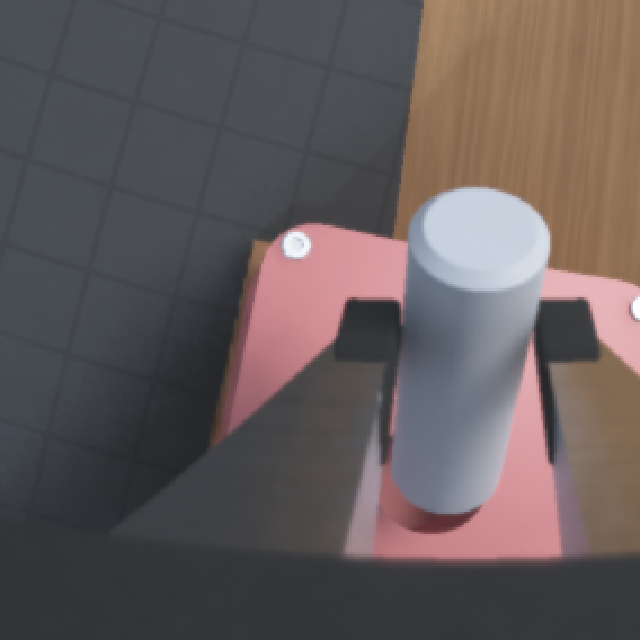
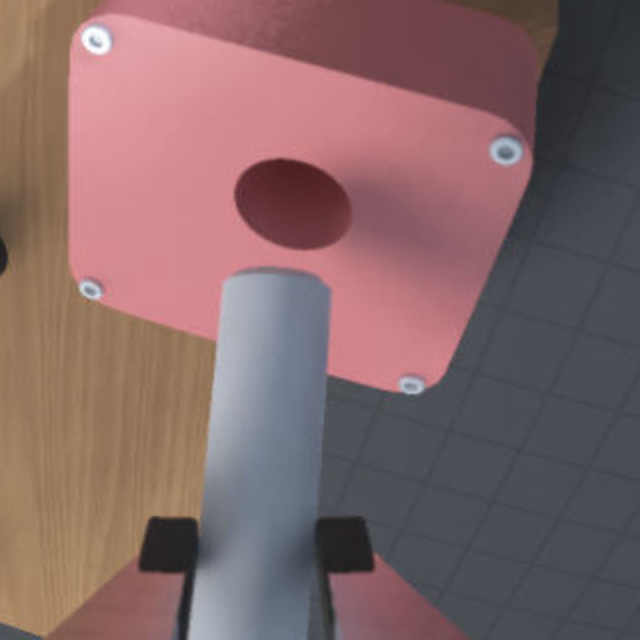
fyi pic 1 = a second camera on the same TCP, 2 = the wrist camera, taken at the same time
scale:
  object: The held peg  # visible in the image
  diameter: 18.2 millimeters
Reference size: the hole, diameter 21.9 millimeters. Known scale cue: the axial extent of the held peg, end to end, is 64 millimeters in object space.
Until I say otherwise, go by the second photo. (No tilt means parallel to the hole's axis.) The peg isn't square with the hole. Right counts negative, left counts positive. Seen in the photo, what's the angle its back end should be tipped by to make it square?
14.7°

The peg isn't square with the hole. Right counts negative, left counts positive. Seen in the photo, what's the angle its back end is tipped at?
-14.7°

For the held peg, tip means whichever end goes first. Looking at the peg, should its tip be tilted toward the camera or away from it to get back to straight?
away

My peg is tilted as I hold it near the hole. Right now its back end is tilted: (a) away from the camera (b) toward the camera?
a

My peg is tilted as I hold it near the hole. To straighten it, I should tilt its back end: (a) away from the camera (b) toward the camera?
b

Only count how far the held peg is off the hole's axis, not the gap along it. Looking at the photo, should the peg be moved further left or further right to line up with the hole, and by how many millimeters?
Further left, 1.9 mm

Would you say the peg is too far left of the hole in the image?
No
